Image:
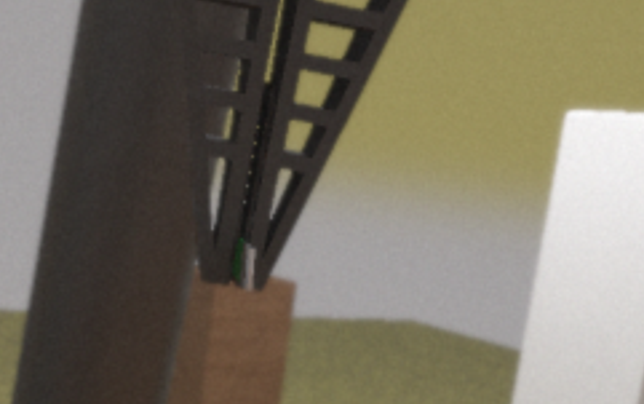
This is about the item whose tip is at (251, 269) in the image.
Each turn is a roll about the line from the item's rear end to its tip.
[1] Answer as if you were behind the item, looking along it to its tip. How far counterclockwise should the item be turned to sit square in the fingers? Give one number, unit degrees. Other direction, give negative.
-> +6
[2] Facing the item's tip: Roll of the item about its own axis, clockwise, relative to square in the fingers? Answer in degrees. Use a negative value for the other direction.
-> -6
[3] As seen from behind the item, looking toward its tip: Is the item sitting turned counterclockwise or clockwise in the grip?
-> clockwise
